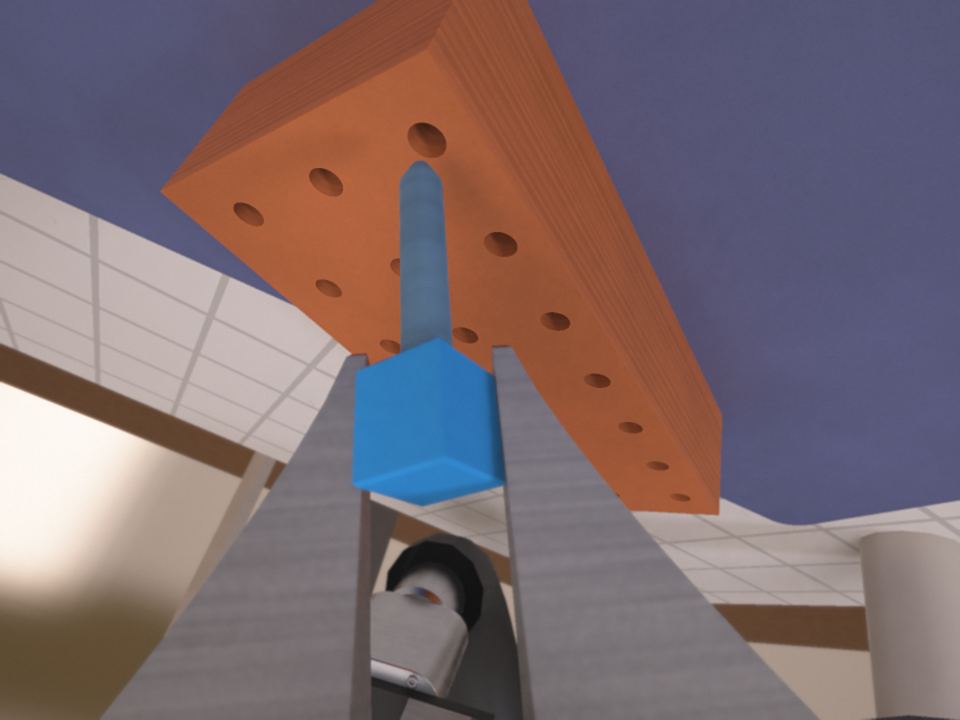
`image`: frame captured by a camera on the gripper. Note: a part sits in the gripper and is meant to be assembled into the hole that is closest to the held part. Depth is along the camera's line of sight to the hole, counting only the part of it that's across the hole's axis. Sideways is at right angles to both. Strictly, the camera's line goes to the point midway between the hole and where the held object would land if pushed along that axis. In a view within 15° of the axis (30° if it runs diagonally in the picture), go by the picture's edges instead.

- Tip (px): (420, 167)
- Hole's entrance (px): (426, 140)
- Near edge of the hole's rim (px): (433, 125)
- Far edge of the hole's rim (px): (420, 154)
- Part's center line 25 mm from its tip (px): (424, 283)
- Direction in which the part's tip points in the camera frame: [-0.08, -0.87, 0.49]
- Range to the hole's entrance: 11.3 cm
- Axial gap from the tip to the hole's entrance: 11 mm
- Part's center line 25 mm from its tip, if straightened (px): (370, 276)
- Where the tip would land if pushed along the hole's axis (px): (437, 129)
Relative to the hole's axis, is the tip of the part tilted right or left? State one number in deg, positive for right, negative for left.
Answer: -18
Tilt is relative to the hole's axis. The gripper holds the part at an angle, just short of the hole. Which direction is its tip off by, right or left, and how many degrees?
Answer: Left, 18 degrees
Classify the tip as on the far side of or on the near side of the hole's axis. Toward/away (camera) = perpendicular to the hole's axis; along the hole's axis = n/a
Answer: Near side
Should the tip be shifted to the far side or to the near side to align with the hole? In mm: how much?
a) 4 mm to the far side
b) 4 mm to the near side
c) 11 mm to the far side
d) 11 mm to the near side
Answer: a
